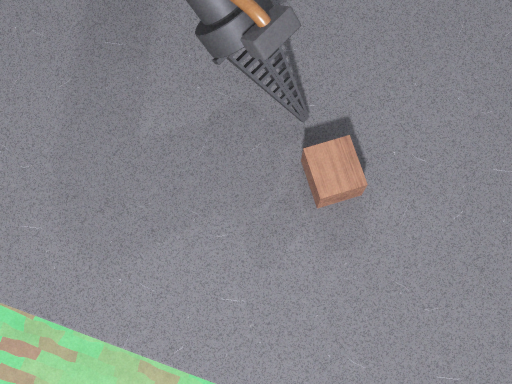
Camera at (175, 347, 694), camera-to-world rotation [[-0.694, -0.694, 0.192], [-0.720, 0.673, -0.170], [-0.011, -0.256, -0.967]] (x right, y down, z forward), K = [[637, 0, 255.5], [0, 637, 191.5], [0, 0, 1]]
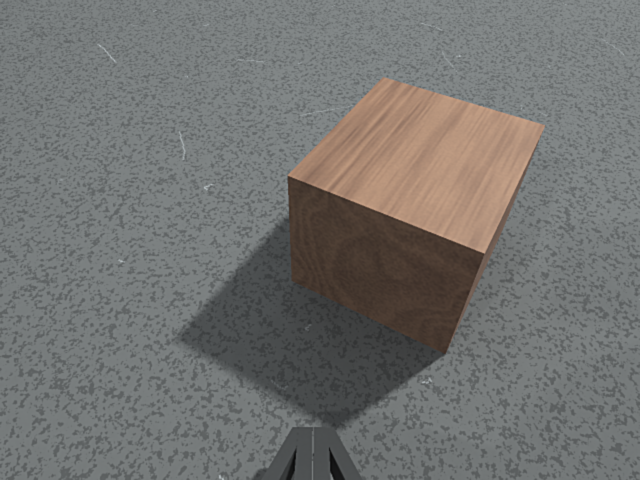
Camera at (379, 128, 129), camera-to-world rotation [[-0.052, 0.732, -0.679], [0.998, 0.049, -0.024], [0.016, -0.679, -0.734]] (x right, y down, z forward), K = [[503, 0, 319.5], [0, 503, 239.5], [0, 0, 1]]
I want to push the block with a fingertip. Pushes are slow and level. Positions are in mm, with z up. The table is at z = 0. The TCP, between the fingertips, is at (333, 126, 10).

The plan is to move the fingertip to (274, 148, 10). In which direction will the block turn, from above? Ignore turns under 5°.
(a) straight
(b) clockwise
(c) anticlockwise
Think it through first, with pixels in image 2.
The push goes from (313, 436) to (393, 254).
In image 2, it goes mostly up.
The center of mass is at (412, 206). Projected to the push's height, it's at (406, 234).
The push's line passes through the center of mass.
Pushing up, through the center of mass, slides it with almost no turn.
Answer: a
